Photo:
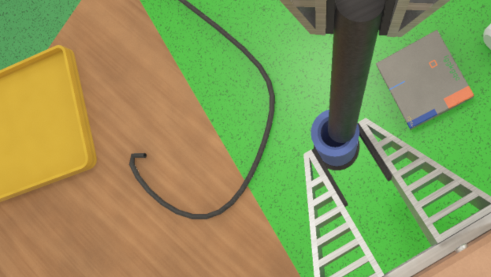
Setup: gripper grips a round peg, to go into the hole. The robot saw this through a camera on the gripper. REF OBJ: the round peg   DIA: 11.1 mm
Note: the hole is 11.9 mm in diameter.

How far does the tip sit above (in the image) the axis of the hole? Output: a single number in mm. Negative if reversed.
+1
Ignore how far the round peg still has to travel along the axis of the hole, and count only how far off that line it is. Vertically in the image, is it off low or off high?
High
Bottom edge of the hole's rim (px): [335, 146]
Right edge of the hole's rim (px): [349, 132]
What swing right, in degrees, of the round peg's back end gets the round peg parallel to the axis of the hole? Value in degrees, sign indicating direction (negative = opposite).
-3.4
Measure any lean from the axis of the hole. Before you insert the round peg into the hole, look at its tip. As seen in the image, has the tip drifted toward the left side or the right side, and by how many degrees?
The left side, 3.4 degrees
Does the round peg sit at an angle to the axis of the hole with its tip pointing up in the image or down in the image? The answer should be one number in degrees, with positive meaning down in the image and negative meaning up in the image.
+10.7
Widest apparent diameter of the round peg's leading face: 28 px
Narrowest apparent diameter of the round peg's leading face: 26 px
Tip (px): [341, 129]
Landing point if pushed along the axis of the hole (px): [341, 130]
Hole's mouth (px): [335, 132]
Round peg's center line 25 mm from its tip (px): [345, 102]
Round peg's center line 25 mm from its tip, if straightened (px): [341, 115]
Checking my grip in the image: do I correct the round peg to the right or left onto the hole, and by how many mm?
Left, 3 mm
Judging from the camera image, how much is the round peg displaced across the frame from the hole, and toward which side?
3 mm toward the right
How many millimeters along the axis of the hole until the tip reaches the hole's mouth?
Hard to tell from nearly end-on: probably 0 to 18 mm. A side view would help.
